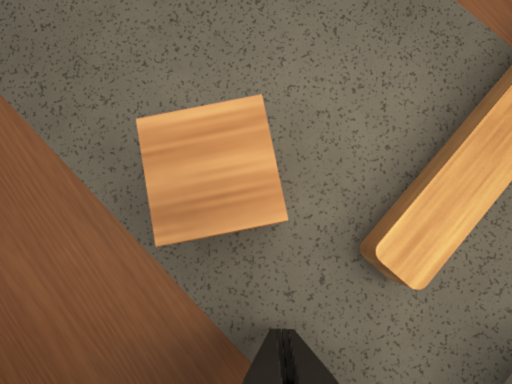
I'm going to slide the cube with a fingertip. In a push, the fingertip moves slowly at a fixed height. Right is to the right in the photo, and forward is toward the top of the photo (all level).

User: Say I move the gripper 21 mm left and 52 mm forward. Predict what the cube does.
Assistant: It slides along with almost no turn.
